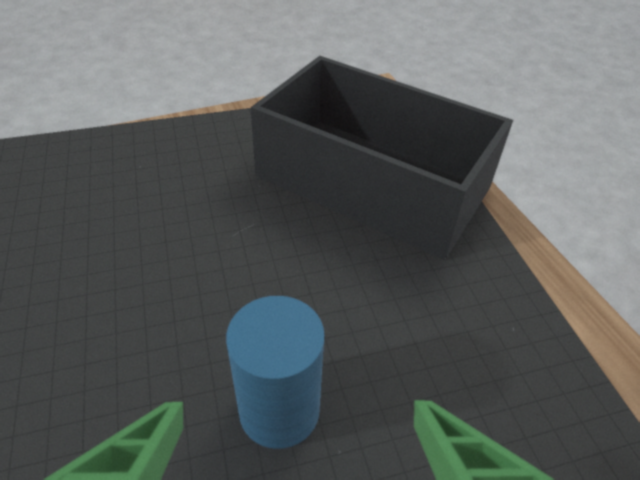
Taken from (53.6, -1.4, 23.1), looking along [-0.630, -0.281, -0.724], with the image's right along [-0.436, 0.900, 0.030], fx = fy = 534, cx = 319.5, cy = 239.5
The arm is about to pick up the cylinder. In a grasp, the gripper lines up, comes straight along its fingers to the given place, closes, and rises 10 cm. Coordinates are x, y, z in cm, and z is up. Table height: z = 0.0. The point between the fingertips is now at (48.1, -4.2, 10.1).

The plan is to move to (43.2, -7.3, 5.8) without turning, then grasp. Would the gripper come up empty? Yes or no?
No

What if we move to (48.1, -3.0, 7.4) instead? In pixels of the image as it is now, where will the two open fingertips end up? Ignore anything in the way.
(233, 476) and (439, 474)

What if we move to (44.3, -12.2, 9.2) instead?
(62, 238) and (229, 239)
